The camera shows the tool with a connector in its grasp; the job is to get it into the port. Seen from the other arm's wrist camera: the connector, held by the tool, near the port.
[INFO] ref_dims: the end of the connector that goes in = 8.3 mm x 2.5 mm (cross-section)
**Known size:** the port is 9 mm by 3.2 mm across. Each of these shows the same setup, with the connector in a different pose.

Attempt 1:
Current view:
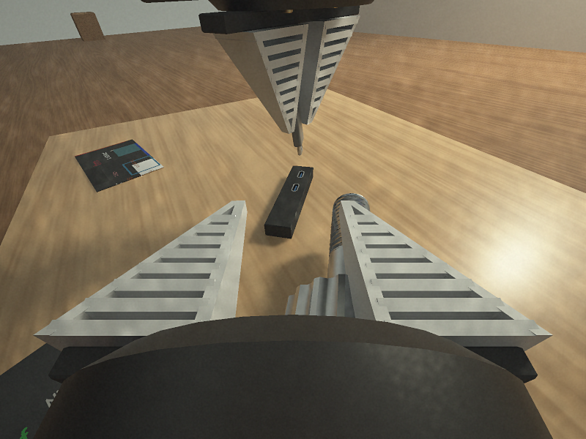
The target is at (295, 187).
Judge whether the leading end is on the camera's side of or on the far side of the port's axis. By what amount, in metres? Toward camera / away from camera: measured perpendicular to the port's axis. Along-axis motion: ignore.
0.0016 m to the far side

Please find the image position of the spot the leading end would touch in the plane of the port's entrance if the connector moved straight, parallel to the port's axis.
(301, 186)

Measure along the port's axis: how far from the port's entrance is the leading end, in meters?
0.0259 m

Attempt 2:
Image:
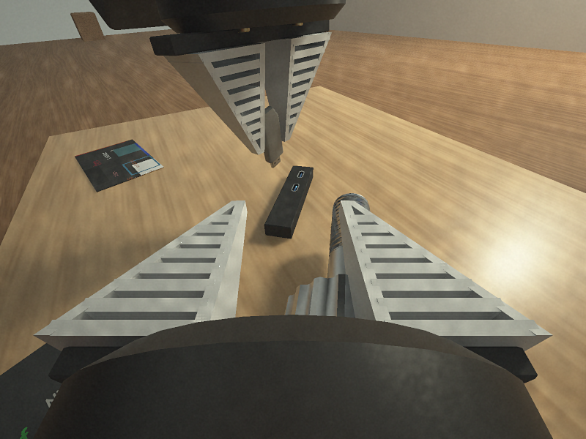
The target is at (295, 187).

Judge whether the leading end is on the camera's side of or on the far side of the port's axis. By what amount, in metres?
0.0034 m to the camera's side

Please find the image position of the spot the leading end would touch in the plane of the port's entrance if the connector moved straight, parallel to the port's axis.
(278, 191)

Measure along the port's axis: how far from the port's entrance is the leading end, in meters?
0.0211 m

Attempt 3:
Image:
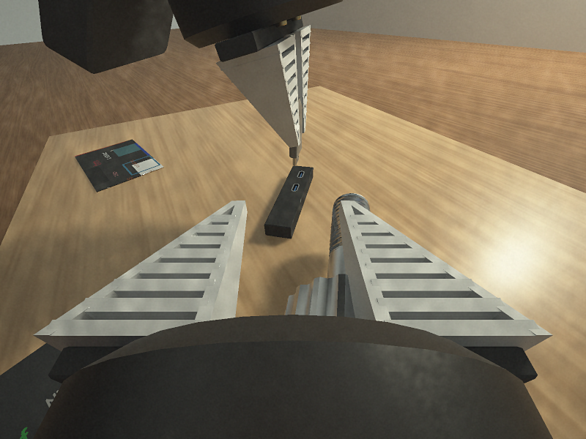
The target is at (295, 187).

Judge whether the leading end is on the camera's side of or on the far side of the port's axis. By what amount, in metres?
0.0016 m to the camera's side

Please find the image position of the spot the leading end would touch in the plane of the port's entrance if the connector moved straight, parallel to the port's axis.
(296, 188)

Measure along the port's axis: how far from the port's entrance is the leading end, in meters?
0.0207 m

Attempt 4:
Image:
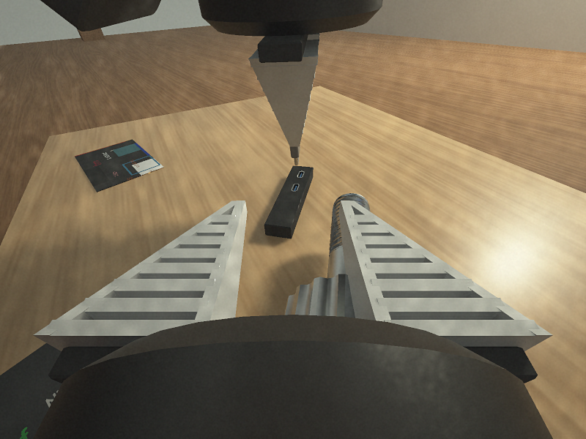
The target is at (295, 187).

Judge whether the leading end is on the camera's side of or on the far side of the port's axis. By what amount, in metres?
0.0006 m to the camera's side

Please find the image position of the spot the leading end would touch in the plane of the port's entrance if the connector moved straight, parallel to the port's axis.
(297, 187)

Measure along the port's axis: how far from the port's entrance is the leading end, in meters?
0.0202 m

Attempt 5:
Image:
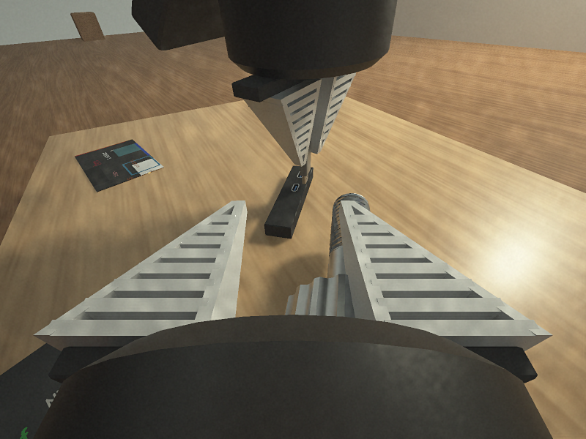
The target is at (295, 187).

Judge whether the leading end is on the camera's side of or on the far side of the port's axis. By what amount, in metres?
0.0010 m to the far side

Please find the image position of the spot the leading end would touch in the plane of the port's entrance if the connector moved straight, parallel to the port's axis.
(305, 186)

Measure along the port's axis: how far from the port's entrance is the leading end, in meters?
0.0040 m

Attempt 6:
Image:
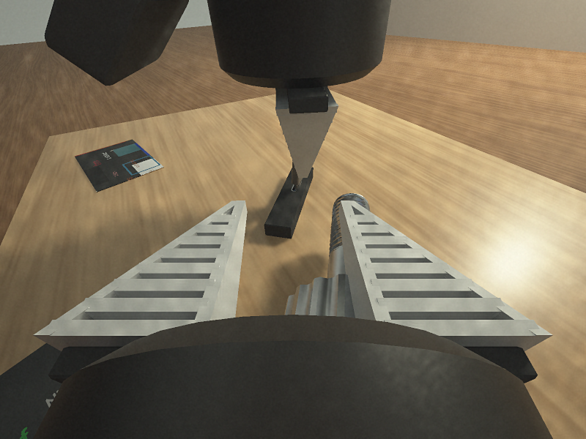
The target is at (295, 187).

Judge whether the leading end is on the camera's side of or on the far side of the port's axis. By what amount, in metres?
0.0003 m to the camera's side

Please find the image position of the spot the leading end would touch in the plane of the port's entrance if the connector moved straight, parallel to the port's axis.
(297, 187)

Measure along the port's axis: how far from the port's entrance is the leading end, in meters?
0.0007 m
